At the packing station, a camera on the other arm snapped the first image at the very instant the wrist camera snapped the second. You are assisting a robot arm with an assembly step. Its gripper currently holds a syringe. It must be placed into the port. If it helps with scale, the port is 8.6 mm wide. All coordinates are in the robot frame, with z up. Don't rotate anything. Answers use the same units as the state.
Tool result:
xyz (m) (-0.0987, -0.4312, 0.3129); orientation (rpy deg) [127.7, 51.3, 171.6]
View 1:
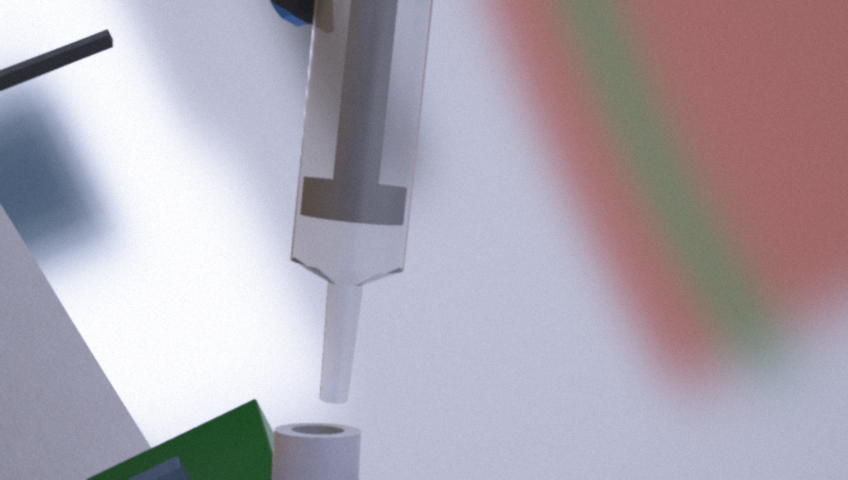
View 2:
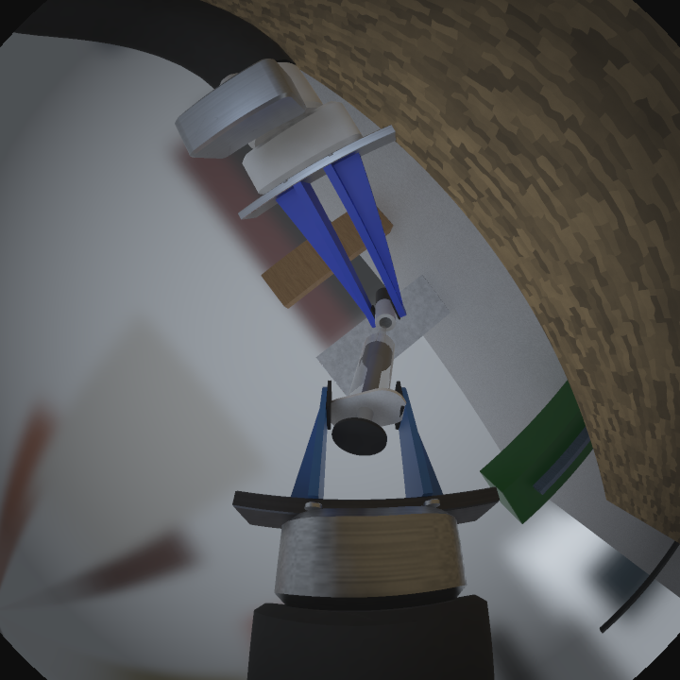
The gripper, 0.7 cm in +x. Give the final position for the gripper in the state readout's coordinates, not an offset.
(-0.0917, -0.4312, 0.3129)
